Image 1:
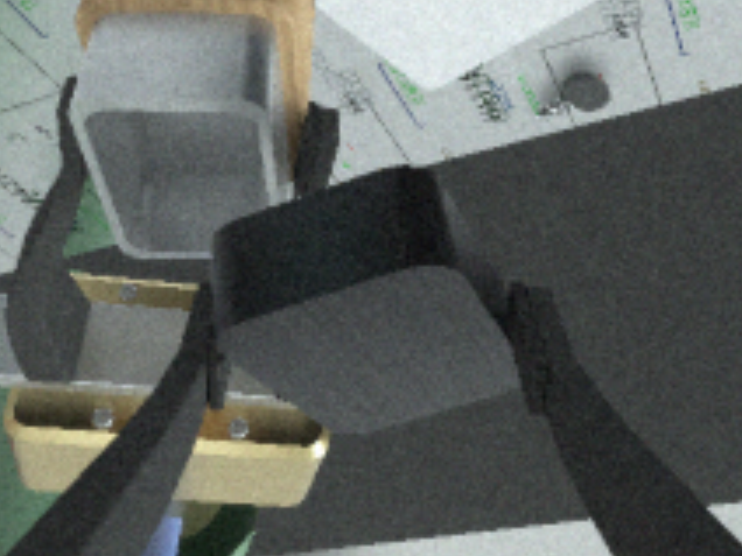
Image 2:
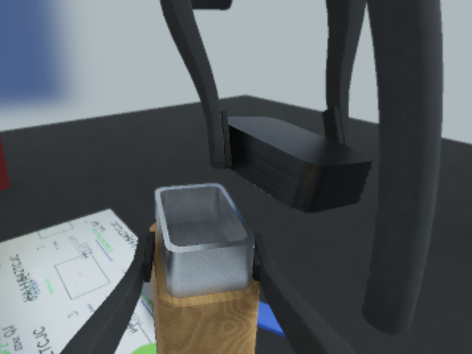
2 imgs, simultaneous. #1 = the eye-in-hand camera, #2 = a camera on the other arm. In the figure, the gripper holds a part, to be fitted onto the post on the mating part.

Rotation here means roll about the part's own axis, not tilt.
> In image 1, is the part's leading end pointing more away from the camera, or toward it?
Away

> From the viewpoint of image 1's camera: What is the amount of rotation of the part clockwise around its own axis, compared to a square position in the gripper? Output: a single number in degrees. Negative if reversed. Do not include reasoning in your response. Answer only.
-22

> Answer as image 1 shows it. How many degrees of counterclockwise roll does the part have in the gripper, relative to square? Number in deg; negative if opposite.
+22

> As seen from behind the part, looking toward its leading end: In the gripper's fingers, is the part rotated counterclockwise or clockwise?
Counterclockwise
